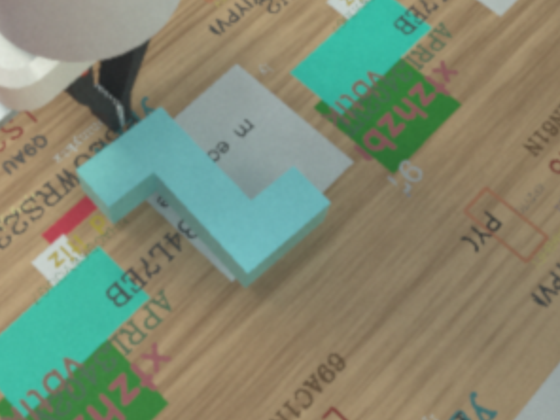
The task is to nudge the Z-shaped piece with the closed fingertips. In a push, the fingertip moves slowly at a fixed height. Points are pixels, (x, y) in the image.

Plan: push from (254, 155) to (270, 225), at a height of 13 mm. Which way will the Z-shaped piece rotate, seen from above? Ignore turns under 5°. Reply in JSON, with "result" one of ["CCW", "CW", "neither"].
{"result": "CW"}

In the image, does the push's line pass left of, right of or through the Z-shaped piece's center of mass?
Right of it
